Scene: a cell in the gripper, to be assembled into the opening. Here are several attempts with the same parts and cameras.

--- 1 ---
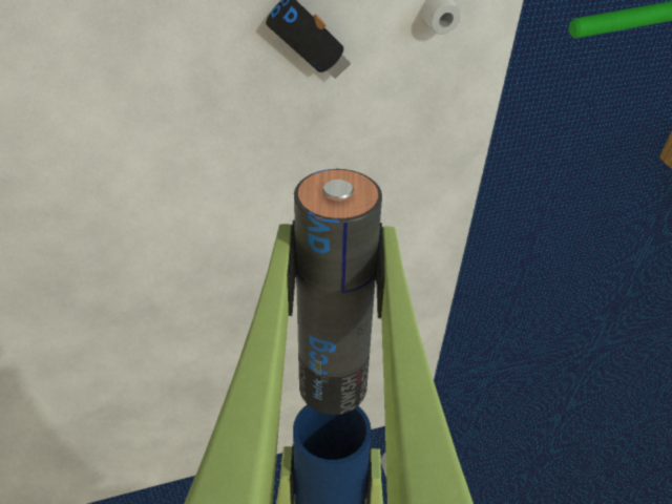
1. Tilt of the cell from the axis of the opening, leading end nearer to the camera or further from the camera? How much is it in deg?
0°
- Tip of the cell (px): [333, 386]
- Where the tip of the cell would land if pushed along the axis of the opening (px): [332, 429]

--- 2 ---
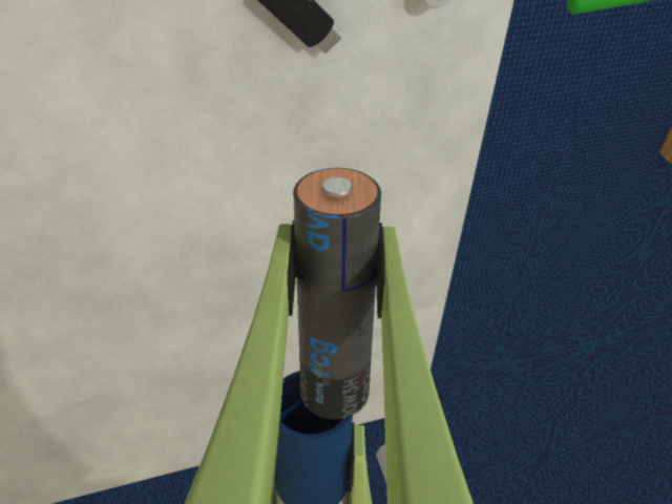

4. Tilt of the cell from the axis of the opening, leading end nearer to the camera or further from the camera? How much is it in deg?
Nearer, 2°
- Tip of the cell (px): [334, 391]
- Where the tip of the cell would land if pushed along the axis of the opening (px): [334, 400]

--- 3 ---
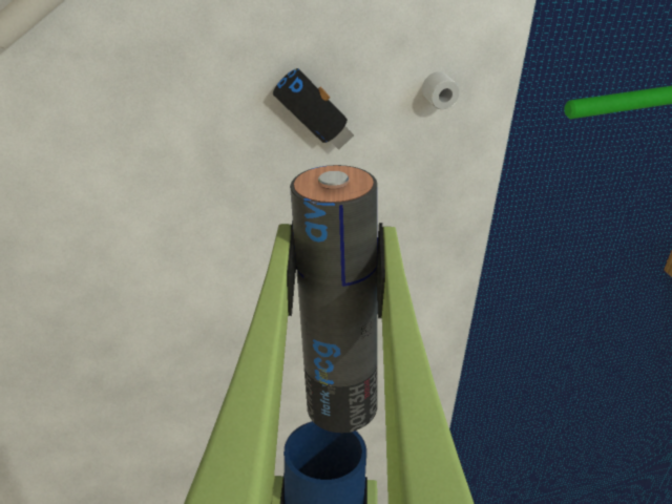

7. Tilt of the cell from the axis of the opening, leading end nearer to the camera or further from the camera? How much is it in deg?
Further, 1°
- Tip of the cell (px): [342, 407]
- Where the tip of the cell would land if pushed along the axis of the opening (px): [340, 450]

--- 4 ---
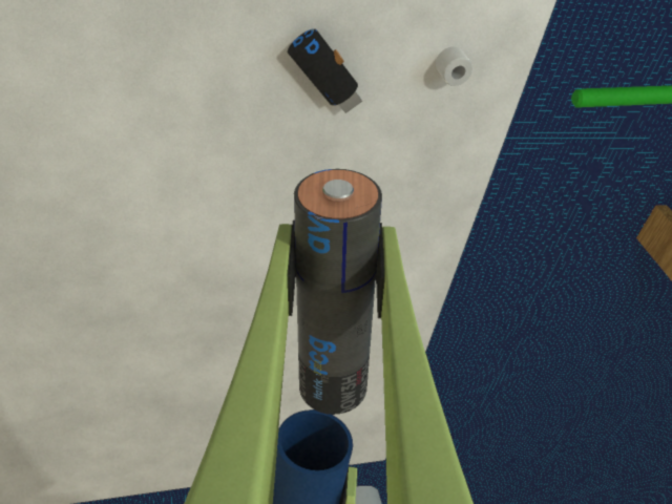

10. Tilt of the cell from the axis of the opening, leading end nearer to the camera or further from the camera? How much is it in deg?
Further, 4°
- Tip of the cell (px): [333, 386]
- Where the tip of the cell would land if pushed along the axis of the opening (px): [321, 444]

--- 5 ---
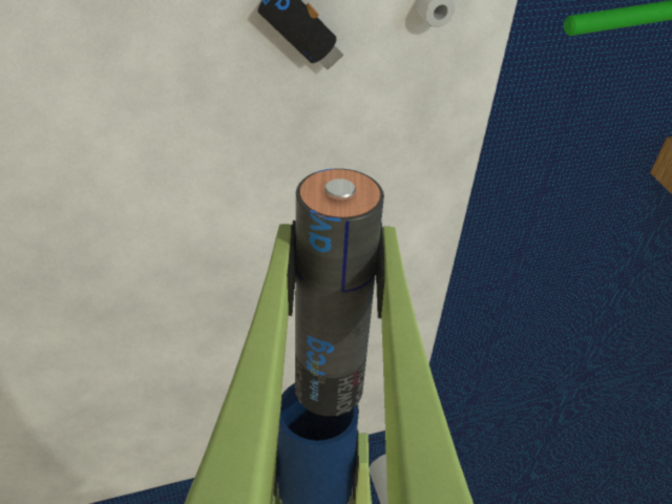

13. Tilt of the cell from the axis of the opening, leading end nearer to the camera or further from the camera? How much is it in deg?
Further, 1°
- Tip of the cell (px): [328, 388]
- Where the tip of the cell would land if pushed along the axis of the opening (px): [328, 407]

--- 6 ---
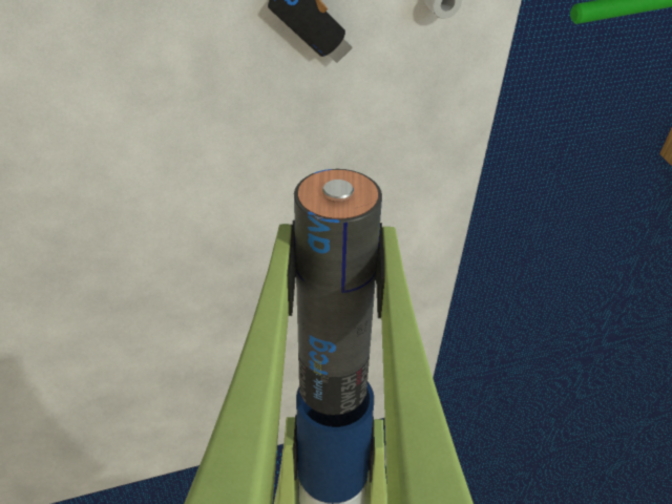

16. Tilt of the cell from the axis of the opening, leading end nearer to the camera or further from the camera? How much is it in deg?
0°
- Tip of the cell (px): [333, 386]
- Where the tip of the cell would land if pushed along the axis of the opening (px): [332, 415]

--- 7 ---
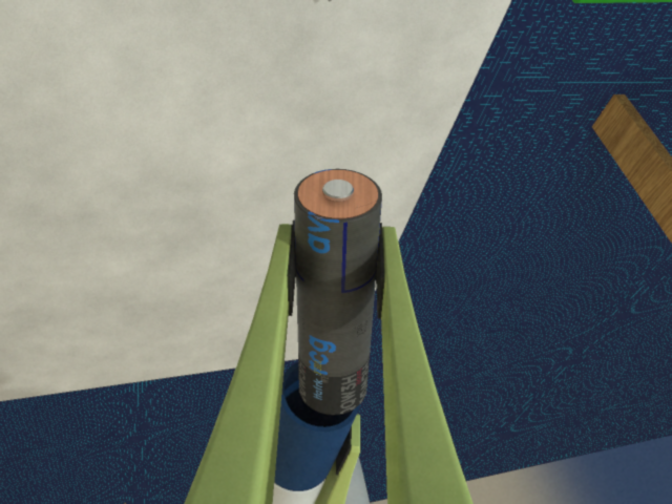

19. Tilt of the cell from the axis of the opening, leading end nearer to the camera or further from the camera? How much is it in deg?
Nearer, 3°
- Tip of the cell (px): [333, 386]
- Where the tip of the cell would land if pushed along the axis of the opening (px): [329, 394]

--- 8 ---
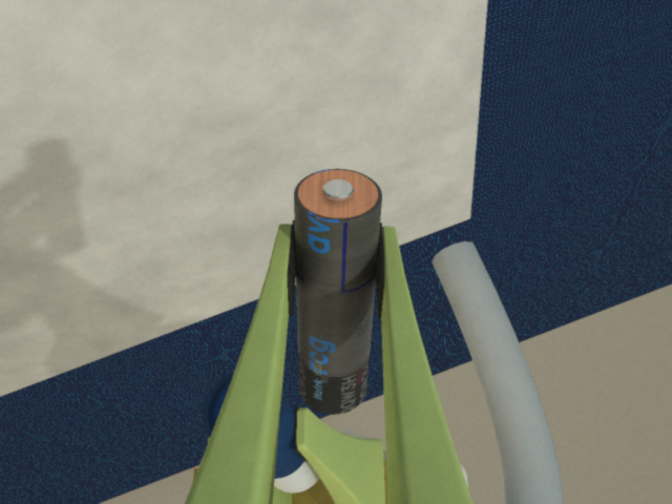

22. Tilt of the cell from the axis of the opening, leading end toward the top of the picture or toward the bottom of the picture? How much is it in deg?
Down, 20°
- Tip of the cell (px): [333, 386]
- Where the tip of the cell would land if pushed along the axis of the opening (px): [335, 390]
